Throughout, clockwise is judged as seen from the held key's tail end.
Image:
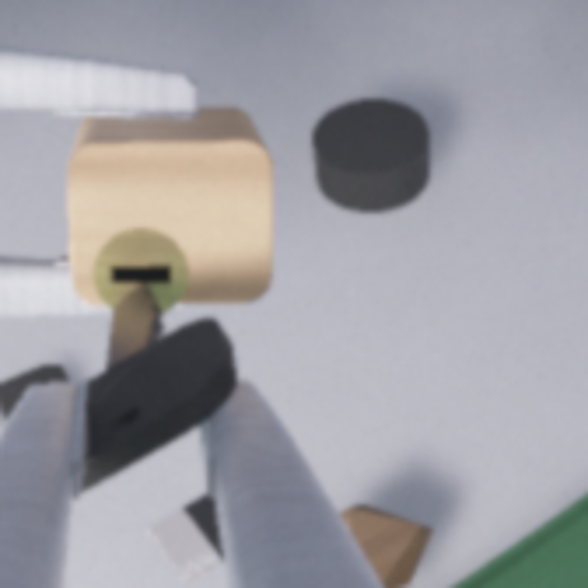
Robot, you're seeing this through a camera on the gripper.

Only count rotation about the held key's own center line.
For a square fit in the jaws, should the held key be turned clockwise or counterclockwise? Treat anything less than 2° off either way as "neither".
clockwise
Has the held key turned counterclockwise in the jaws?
yes
